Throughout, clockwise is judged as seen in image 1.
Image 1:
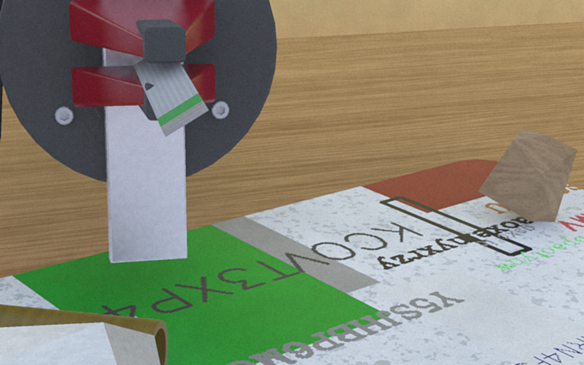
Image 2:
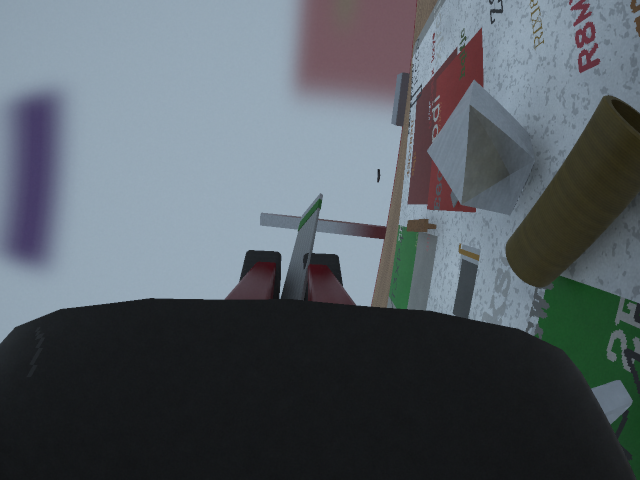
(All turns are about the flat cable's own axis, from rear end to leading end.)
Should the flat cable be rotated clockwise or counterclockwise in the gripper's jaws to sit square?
clockwise

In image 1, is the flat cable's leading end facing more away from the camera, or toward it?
toward

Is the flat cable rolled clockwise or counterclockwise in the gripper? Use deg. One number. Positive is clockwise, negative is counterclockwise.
-31.3
